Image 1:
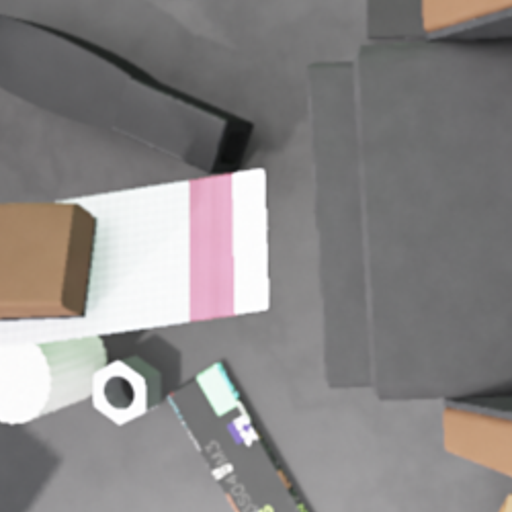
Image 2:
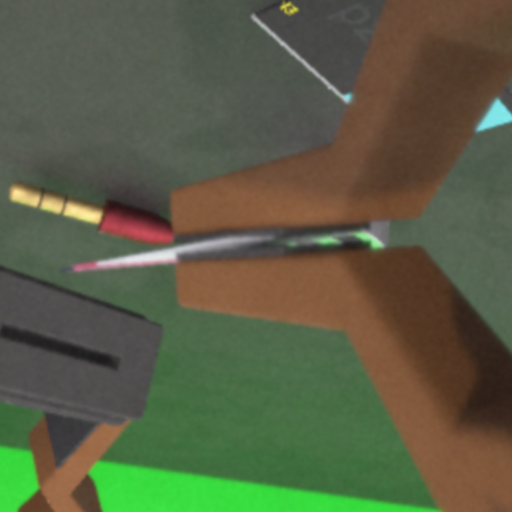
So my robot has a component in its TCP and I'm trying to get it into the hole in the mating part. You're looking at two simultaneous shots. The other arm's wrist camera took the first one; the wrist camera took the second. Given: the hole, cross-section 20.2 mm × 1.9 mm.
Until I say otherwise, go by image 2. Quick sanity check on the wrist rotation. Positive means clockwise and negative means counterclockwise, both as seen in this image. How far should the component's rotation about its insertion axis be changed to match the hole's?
22°
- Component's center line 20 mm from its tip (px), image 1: (114, 260)
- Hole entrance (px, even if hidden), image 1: (332, 227)
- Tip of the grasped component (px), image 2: (124, 265)
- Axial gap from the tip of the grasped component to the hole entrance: 11 mm
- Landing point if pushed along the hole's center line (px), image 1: (355, 234)
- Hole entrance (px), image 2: (64, 347)
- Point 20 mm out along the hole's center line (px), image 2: (148, 354)

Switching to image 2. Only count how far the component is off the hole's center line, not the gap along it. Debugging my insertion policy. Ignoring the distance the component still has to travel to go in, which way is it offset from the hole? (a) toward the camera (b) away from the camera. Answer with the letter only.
b

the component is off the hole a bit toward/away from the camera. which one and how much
away, 2 mm
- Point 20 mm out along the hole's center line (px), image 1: (156, 235)

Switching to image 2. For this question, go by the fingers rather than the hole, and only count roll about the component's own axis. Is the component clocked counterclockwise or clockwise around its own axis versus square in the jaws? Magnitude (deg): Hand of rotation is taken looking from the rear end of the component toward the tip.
0°
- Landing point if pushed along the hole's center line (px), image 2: (79, 267)
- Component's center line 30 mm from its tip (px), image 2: (265, 241)

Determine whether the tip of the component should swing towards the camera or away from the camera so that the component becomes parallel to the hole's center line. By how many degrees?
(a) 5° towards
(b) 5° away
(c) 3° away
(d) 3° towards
a
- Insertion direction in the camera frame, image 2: [-0.68, 0.02, 0.73]
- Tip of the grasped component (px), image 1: (266, 237)

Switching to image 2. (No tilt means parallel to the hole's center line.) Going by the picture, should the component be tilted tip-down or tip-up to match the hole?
tip-up

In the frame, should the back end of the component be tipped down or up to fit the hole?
down
